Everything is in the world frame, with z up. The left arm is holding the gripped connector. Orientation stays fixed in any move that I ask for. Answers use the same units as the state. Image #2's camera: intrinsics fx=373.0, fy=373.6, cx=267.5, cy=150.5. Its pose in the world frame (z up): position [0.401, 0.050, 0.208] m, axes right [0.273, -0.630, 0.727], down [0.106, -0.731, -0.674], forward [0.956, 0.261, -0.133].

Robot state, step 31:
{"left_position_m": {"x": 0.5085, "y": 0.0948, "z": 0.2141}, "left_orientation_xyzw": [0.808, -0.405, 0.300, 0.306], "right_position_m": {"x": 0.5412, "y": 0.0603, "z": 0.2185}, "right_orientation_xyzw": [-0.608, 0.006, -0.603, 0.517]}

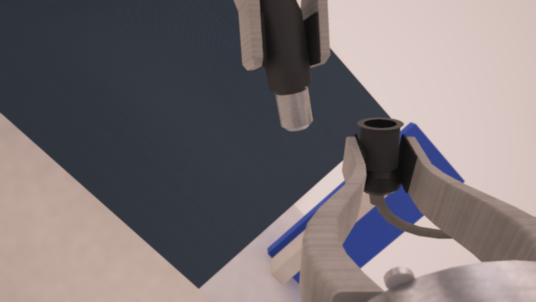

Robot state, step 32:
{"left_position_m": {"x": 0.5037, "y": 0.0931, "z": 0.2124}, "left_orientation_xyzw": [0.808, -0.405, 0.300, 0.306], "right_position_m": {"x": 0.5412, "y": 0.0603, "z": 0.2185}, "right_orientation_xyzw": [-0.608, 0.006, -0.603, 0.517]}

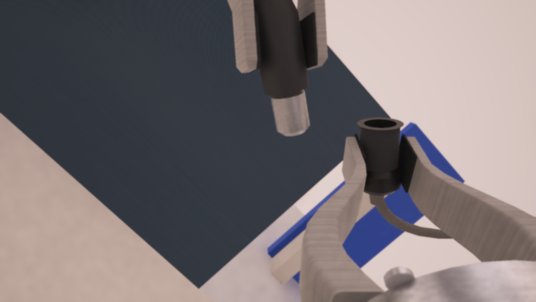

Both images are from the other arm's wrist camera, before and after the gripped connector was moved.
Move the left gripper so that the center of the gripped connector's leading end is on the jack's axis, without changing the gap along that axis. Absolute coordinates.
{"x": 0.5188, "y": 0.0798, "z": 0.2360}
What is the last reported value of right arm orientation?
[-0.608, 0.006, -0.603, 0.517]
